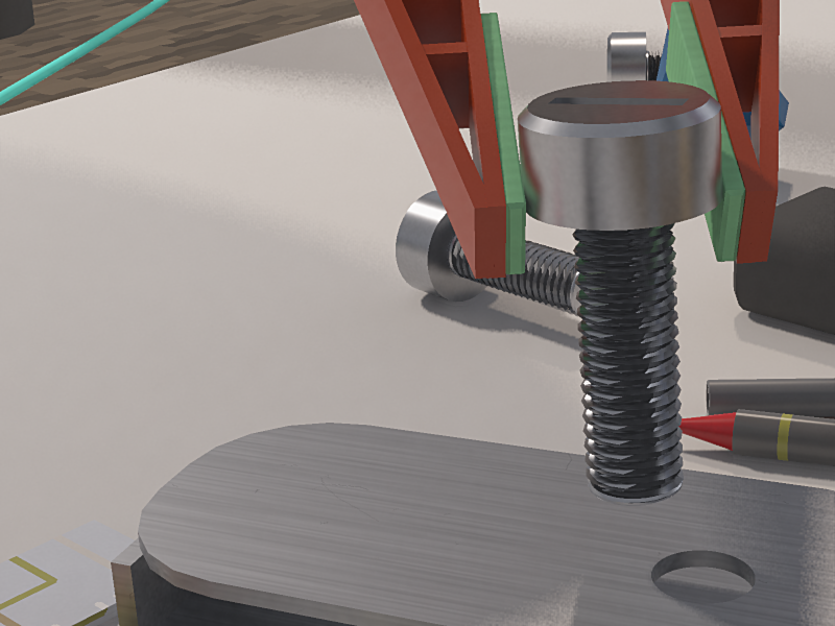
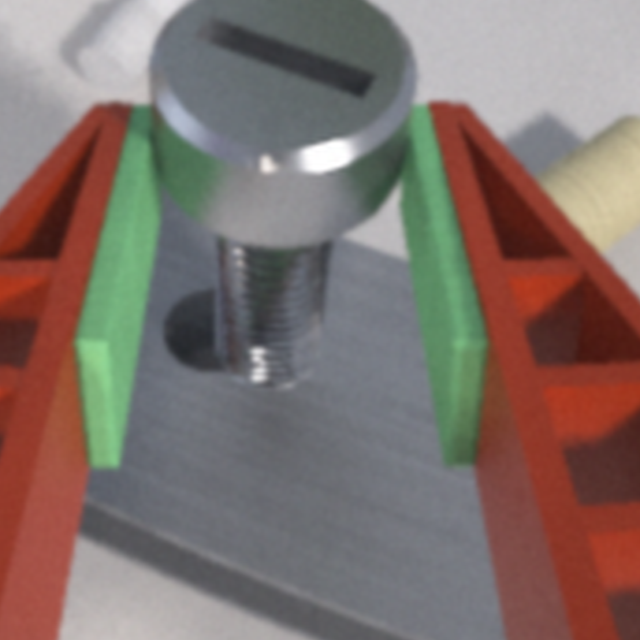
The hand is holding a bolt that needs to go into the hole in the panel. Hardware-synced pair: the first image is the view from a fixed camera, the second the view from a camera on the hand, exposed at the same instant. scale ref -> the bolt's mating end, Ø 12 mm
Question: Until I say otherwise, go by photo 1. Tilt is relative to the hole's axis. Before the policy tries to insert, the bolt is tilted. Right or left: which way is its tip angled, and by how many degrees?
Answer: Right, 2 degrees
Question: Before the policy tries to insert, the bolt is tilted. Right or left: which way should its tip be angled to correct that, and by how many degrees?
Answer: Left, 2 degrees
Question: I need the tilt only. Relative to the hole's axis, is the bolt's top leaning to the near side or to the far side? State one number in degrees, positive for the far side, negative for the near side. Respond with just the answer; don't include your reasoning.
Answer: 1
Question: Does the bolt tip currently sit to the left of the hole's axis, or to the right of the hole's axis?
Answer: Left
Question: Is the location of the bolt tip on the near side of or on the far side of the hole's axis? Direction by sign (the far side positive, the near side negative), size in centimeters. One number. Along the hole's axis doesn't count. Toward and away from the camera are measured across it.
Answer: 0.65
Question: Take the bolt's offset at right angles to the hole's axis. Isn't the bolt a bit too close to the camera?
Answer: No
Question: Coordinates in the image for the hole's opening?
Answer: [703, 576]
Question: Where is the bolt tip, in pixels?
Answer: [635, 485]
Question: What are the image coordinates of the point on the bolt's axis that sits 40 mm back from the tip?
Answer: [620, 171]
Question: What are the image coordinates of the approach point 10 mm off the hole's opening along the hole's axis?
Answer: [704, 502]
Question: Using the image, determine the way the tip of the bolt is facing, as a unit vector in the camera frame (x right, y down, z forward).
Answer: [0.09, 0.93, 0.35]
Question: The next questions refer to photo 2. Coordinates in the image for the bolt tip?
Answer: [268, 347]
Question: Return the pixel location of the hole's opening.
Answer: [213, 330]
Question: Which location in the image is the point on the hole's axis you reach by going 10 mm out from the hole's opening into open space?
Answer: [209, 284]
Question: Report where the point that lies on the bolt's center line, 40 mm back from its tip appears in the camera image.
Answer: [280, 119]
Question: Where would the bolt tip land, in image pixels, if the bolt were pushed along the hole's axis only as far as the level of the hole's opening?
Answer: [269, 385]
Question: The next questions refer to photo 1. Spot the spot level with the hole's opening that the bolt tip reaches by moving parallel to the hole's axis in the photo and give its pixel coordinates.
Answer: [635, 547]
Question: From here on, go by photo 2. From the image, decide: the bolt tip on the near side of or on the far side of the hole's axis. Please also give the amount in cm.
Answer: Near side, 0.82 cm
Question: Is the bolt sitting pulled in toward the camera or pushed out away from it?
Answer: Pulled in toward the camera, 8.2 mm.
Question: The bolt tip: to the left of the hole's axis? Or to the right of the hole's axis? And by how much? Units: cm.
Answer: Right, 0.65 cm
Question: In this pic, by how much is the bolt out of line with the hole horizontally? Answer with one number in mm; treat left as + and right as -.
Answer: -6.5 mm
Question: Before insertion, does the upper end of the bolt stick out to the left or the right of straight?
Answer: right
